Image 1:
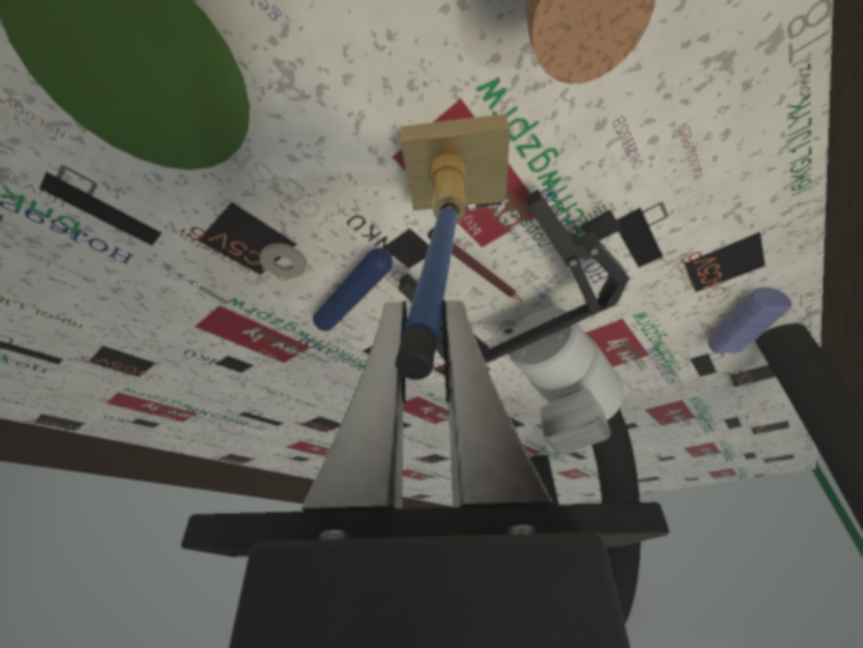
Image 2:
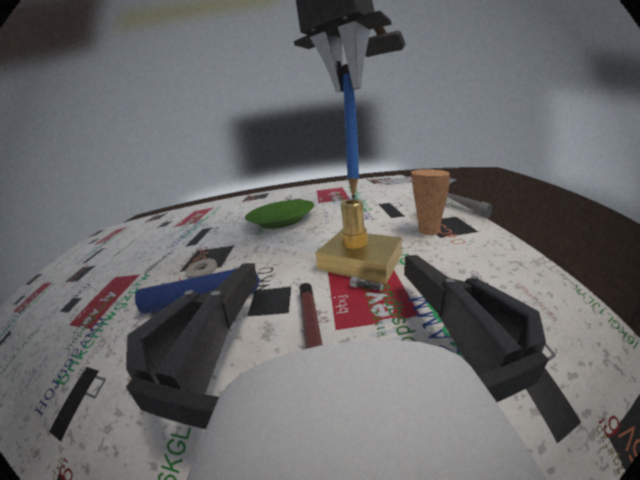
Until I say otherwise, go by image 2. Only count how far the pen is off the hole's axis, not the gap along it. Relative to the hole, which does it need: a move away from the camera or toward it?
toward
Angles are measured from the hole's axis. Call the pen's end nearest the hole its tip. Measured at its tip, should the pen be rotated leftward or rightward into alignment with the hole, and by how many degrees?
Rightward, 4°
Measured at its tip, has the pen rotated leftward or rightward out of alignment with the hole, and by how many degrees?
Leftward, 4°
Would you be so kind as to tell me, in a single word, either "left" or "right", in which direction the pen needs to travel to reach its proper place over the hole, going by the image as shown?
left
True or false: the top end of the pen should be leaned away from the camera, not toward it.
False
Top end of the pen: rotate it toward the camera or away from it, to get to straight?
Toward
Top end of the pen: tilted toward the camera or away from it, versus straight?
Away
